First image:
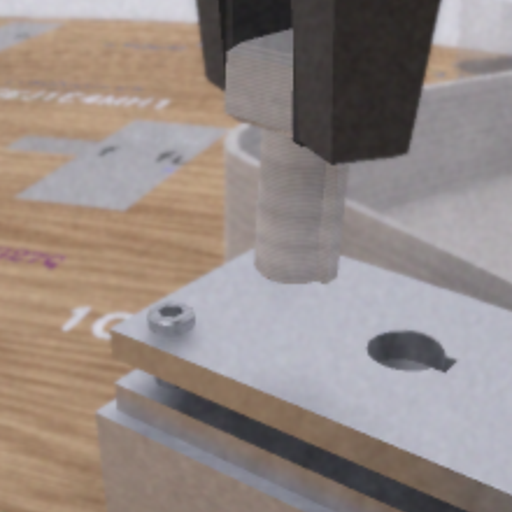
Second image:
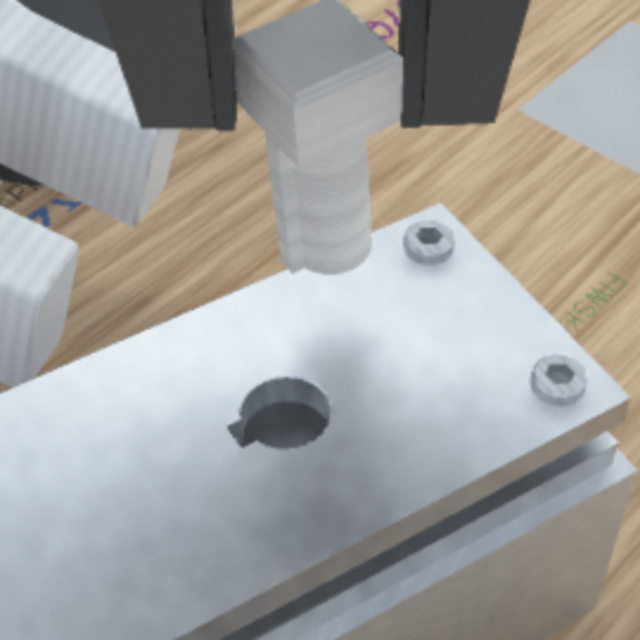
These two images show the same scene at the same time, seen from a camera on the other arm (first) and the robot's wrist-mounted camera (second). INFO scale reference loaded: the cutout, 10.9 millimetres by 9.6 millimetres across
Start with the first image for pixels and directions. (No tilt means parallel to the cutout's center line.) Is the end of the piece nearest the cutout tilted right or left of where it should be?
left
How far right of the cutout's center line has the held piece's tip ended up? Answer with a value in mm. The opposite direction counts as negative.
-14.1
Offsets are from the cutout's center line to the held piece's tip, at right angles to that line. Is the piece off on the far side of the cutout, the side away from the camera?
No
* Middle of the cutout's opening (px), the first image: (406, 349)
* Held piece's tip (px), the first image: (290, 268)
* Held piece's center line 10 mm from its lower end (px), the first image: (297, 187)
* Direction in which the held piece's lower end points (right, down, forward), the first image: [-0.06, 0.78, 0.62]
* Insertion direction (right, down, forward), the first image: [-0.02, 0.81, 0.59]
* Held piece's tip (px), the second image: (332, 248)
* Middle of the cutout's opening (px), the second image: (285, 411)
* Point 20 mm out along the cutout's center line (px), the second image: (277, 277)
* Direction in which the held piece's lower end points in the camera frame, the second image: [0.05, 0.61, 0.79]
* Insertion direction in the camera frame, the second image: [-0.01, 0.64, 0.77]
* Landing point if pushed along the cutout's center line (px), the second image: (332, 317)
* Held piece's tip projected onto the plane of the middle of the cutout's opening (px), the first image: (288, 349)
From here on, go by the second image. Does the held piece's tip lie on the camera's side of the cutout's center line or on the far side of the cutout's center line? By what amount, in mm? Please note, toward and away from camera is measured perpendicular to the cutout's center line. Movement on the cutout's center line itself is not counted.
13.1 mm to the far side
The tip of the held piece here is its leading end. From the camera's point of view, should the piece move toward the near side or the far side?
Toward the near side.
